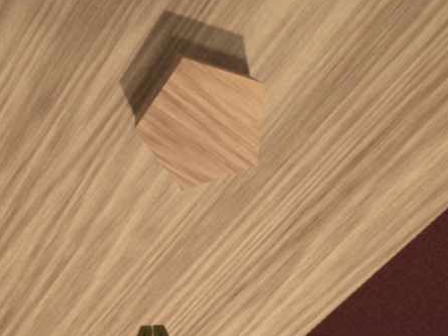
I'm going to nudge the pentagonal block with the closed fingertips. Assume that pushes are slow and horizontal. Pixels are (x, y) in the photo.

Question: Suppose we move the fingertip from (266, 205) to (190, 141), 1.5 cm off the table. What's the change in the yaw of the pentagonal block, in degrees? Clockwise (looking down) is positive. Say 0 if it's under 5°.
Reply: 23
